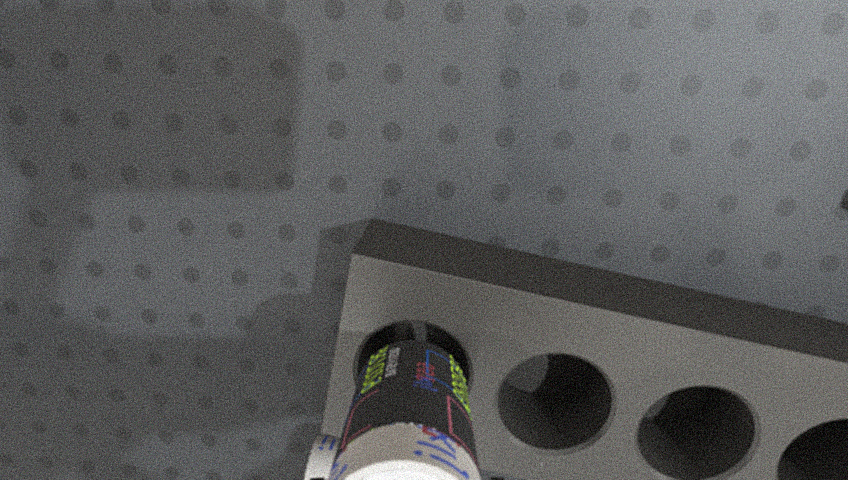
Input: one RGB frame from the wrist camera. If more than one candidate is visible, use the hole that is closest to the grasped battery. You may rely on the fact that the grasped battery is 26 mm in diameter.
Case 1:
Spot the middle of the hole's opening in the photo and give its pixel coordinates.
[412, 374]
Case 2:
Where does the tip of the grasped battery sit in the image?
[411, 391]
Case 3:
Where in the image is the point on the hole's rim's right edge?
[468, 383]
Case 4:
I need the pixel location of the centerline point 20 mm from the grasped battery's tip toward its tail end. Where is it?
[408, 435]
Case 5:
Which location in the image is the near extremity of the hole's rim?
[420, 324]
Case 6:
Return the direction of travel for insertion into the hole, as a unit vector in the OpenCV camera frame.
[0.07, -0.32, 0.95]
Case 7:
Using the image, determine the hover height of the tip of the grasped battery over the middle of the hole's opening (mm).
4.7
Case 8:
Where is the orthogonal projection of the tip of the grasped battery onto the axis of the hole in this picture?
[410, 385]
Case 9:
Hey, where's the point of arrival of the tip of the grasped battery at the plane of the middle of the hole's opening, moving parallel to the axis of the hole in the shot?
[413, 380]
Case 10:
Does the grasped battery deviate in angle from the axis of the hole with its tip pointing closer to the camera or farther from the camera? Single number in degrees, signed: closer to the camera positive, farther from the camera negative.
-9
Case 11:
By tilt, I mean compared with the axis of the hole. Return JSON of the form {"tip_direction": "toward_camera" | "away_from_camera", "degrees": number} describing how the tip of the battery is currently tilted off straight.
{"tip_direction": "away_from_camera", "degrees": 9}
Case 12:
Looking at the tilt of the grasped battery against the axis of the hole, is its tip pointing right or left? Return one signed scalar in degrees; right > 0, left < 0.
-2
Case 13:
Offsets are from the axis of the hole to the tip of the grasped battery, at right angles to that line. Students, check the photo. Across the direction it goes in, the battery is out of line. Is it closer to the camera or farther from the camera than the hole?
Farther
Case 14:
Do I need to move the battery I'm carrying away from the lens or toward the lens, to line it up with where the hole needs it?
I need to move it toward the lens.
